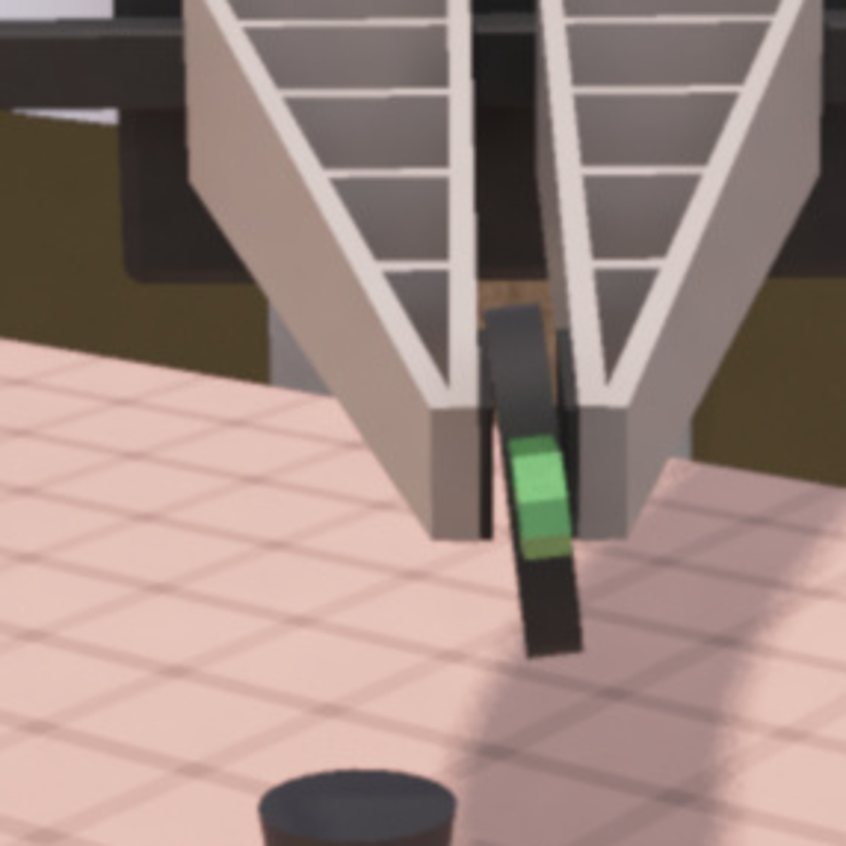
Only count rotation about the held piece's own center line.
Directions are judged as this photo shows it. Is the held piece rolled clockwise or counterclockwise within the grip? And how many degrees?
counterclockwise, 7°
